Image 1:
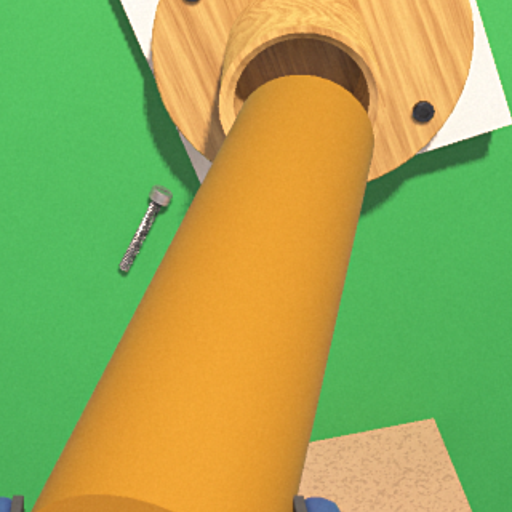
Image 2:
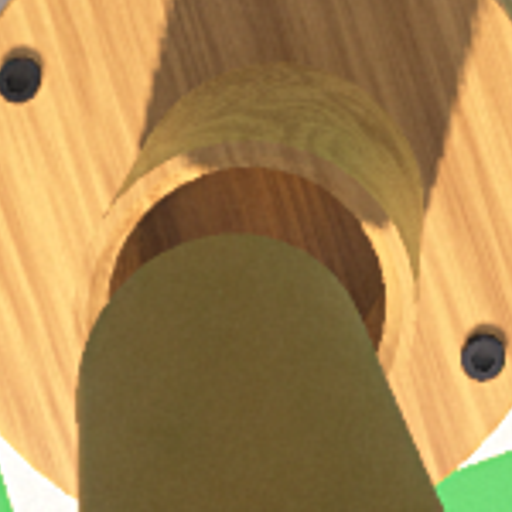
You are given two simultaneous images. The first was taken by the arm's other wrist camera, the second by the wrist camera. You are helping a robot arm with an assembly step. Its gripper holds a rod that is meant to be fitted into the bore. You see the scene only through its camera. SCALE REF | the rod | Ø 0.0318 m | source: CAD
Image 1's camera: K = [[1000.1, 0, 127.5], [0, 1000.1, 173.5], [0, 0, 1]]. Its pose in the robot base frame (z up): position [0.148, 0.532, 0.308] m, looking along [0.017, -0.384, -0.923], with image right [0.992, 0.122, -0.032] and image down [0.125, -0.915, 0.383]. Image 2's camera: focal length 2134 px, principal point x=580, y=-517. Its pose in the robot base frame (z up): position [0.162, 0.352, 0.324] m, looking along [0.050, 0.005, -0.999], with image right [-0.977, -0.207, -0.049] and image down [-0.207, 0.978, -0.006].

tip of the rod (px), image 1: x=303, y=139
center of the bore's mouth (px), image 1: x=301, y=105
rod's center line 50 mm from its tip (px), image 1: x=261, y=253
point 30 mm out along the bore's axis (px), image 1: x=304, y=154
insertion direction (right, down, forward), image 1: [0.13, -0.42, 0.90]
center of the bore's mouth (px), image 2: x=245, y=313
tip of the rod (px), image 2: x=225, y=383
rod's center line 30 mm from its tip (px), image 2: x=247, y=486
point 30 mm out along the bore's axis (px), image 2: x=214, y=412
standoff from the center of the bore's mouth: 21.9 mm
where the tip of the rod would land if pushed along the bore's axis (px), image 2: x=246, y=313
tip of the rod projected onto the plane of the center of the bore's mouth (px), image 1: x=300, y=105

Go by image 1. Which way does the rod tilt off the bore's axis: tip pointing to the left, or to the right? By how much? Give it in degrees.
right, 11 deg

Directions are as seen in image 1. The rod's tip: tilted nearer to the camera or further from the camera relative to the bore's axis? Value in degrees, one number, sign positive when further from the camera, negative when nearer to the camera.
-2
